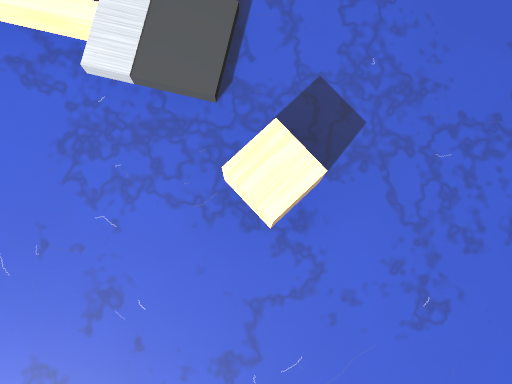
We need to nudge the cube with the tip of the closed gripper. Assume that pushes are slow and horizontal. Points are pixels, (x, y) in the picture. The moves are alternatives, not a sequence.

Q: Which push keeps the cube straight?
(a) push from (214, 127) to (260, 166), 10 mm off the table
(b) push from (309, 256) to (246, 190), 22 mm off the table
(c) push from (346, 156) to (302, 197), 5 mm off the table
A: (a)

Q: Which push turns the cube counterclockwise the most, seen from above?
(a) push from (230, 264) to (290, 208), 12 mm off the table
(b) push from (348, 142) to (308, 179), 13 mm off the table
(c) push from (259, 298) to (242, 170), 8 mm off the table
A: (a)
